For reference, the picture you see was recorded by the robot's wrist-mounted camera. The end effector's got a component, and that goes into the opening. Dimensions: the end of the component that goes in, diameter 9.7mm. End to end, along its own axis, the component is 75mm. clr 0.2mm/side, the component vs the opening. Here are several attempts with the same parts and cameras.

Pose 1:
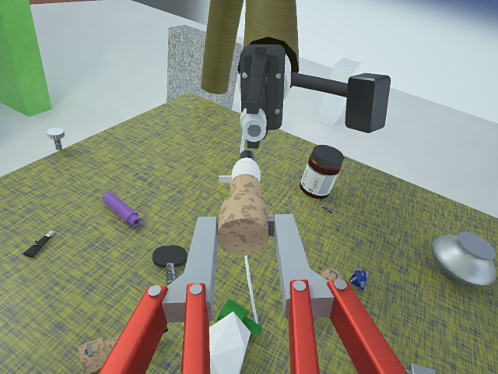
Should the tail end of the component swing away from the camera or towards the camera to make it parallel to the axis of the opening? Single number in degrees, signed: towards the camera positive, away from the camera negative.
2
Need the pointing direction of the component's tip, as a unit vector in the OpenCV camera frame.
[0.02, -0.60, 0.80]

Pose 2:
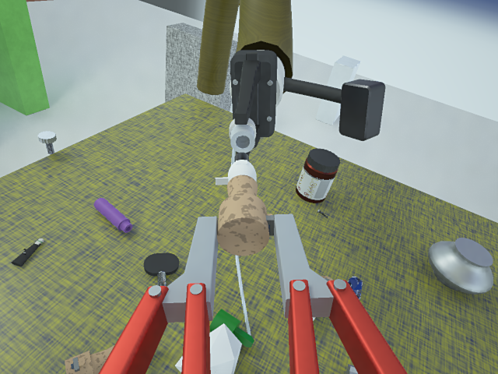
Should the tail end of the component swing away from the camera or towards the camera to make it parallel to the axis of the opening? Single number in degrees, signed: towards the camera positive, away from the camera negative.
0
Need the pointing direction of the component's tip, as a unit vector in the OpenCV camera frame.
[-0.03, -0.58, 0.82]

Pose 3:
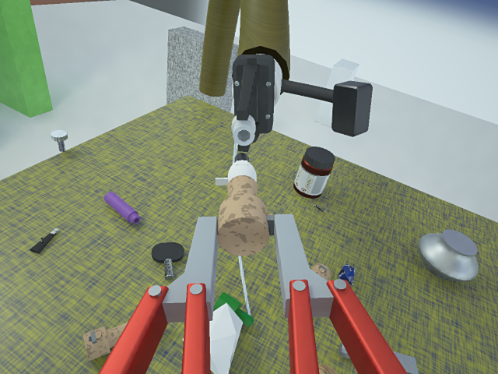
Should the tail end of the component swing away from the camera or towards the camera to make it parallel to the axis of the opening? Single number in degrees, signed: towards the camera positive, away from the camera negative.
0
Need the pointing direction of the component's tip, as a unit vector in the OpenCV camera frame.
[-0.03, -0.57, 0.82]

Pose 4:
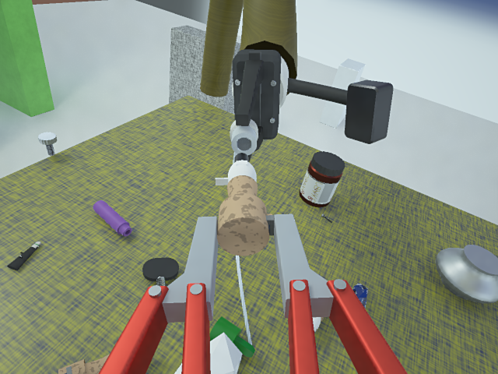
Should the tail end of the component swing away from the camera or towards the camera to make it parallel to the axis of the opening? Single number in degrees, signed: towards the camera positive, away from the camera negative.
0
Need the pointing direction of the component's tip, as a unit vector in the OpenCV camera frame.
[-0.03, -0.57, 0.82]

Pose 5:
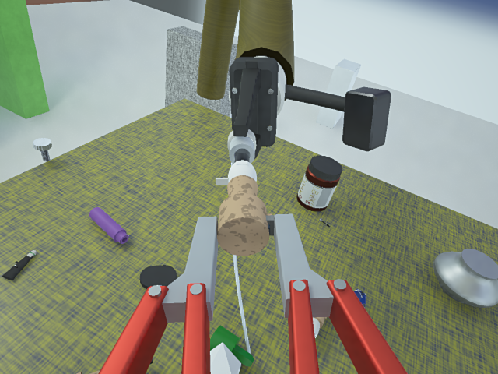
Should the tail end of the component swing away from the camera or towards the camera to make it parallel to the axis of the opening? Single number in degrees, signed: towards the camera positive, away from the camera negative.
0
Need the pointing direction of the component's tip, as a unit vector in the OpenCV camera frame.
[-0.03, -0.57, 0.82]

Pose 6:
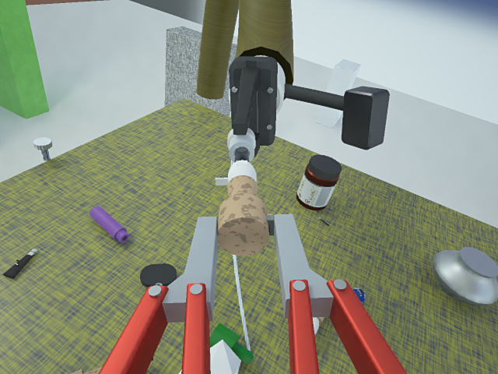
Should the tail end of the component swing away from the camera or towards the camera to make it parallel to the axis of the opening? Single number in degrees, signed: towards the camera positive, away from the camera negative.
0
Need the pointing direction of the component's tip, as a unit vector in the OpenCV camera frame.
[-0.03, -0.57, 0.82]

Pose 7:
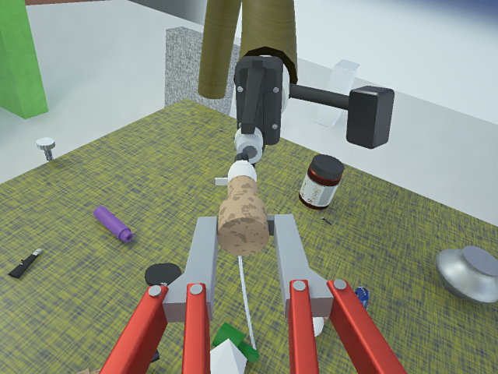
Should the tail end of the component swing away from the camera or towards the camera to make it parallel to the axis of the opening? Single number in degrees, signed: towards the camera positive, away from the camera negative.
0
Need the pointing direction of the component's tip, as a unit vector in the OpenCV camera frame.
[-0.03, -0.57, 0.82]

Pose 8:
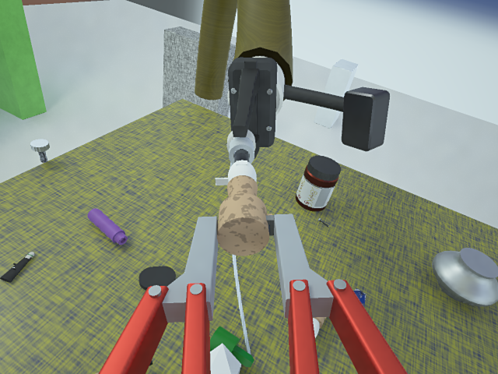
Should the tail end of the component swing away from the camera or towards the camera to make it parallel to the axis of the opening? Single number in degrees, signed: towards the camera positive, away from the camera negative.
0
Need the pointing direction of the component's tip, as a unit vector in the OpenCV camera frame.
[-0.03, -0.57, 0.82]
